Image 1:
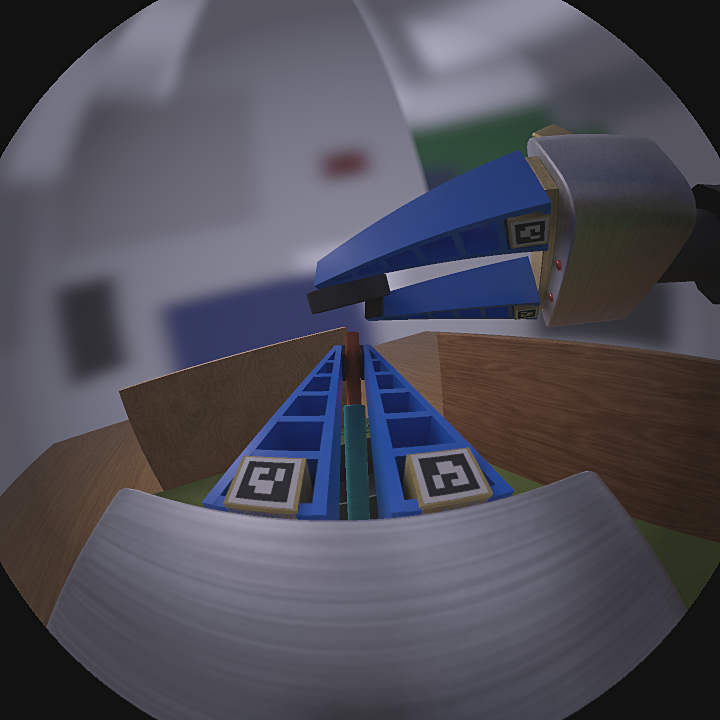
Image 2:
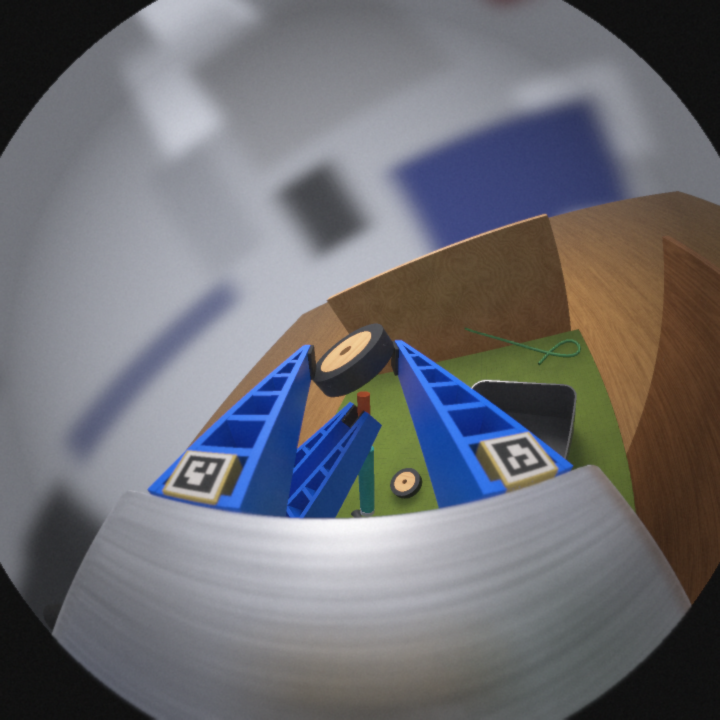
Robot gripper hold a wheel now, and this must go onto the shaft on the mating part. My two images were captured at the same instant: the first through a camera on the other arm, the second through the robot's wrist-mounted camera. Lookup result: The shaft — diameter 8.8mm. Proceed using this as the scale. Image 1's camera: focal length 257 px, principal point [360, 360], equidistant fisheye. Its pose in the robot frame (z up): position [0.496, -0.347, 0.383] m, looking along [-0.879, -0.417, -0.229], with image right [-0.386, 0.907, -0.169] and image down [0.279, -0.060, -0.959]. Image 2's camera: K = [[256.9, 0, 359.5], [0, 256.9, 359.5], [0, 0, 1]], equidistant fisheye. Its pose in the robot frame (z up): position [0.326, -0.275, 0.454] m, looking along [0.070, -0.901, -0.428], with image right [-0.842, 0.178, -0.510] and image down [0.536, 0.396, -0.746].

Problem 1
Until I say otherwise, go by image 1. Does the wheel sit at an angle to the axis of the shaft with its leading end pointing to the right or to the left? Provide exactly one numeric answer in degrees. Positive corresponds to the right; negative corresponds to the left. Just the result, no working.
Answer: 13
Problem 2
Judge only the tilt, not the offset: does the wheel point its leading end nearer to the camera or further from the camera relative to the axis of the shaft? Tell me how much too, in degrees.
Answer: further, 30°
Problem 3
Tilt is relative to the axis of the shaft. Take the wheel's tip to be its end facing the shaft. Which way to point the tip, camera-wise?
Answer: Toward the camera.
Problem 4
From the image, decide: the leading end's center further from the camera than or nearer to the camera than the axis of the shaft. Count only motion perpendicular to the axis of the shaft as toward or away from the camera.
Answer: nearer
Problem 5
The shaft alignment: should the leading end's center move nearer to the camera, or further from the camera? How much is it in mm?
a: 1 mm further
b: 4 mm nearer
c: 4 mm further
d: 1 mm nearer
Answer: c
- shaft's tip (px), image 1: [352, 333]
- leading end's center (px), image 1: [351, 303]
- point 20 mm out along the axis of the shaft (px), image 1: [351, 306]
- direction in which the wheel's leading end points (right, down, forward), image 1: [0.25, 0.94, 0.24]
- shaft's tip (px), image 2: [363, 394]
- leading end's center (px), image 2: [357, 367]
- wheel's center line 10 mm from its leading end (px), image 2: [348, 355]
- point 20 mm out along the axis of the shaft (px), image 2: [362, 365]
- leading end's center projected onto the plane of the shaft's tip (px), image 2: [359, 395]
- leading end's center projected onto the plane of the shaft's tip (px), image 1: [352, 331]
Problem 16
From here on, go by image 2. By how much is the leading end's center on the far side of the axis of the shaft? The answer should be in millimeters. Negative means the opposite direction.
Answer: -2
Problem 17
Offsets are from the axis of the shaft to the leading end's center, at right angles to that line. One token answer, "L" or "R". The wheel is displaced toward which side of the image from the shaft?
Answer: L
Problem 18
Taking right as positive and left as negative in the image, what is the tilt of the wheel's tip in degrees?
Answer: 32°
